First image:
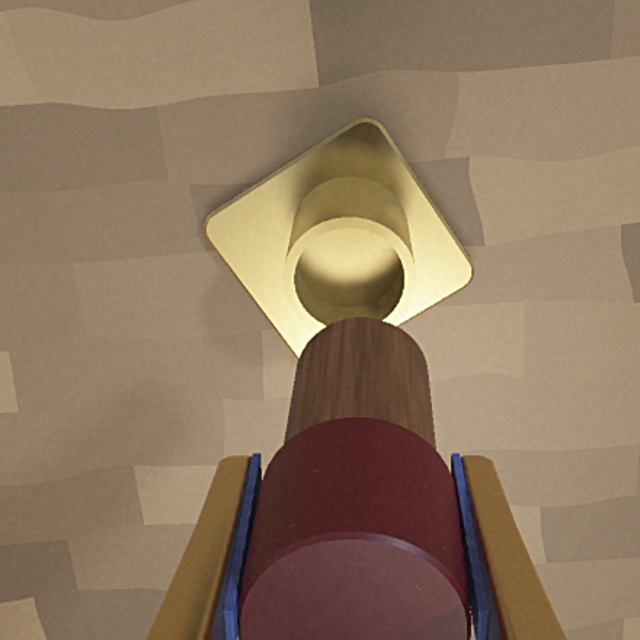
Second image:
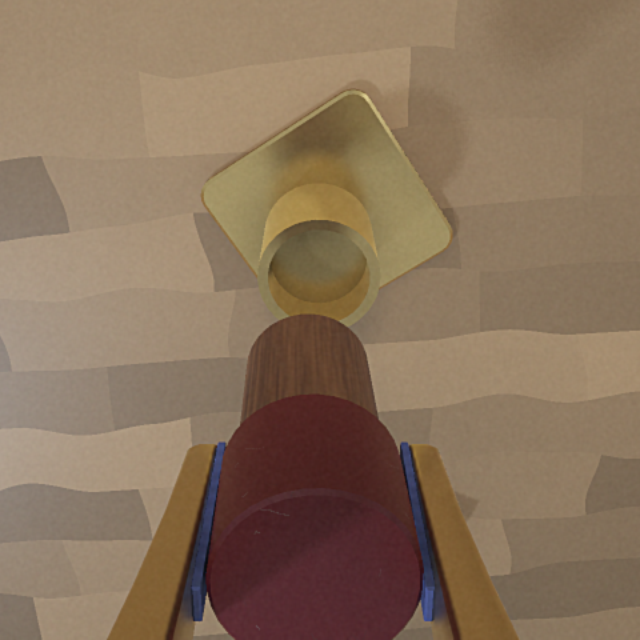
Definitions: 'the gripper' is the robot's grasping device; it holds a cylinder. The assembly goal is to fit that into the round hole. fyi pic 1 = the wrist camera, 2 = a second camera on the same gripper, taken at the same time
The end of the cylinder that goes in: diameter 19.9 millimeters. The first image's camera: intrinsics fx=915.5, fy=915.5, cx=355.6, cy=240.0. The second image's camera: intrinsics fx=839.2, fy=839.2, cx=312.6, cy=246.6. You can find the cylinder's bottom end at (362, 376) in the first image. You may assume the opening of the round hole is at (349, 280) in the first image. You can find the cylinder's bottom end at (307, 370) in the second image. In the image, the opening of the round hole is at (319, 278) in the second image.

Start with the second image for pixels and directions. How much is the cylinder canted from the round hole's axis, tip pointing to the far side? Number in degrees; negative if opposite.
+1

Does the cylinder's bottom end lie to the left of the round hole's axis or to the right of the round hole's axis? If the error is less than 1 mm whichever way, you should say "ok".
Left

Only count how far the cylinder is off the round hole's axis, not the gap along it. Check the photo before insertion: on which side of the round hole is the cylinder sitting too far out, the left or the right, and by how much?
The left, 2.1 mm
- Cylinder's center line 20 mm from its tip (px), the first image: (359, 454)
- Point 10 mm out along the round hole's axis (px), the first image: (349, 302)
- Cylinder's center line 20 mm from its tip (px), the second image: (310, 435)
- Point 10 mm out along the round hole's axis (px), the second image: (319, 297)
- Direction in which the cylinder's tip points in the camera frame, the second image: [-0.02, -0.32, 0.95]
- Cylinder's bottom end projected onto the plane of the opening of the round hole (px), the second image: (308, 280)
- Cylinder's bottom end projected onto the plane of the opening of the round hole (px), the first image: (360, 278)

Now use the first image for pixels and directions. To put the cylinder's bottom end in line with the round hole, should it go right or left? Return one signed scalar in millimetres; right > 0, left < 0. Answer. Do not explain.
-2.1

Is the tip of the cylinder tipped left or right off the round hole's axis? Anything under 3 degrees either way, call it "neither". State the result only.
neither

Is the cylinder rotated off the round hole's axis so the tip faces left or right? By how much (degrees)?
1 degree right

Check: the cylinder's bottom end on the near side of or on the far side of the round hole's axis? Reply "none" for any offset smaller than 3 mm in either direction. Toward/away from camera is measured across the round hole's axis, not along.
none
